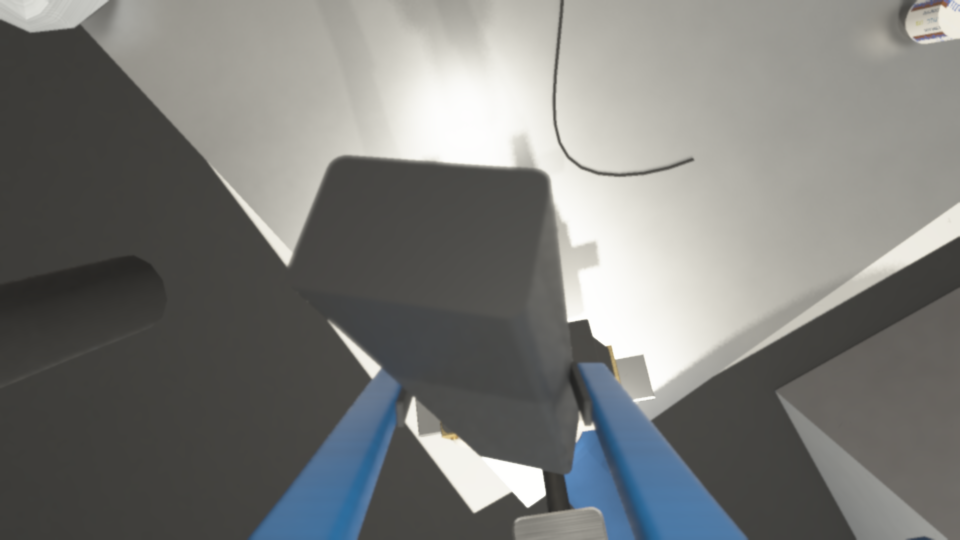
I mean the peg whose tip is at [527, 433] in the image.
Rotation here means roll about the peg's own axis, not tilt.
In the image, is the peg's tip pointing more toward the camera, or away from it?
Away
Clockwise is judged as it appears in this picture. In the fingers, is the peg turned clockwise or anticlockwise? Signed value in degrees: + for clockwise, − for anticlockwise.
13
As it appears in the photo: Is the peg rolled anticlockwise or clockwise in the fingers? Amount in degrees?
Clockwise, 13 degrees
